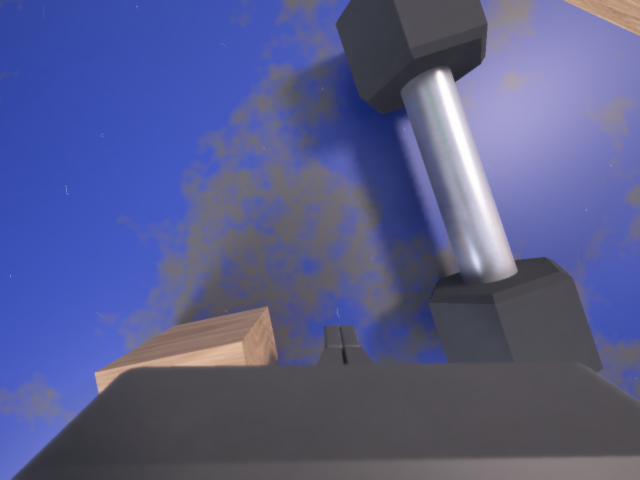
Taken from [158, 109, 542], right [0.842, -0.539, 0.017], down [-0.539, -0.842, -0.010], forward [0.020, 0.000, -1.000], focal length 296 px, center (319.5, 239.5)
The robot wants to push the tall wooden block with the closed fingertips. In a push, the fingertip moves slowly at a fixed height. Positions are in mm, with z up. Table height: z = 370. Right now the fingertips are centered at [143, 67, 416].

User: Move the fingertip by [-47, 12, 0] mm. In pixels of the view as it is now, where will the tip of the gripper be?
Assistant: [231, 384]

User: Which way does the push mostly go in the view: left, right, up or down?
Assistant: left

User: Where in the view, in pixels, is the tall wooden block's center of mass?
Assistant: [206, 363]

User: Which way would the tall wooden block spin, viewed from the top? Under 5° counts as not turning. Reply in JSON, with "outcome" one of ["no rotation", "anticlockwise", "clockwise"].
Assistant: {"outcome": "clockwise"}
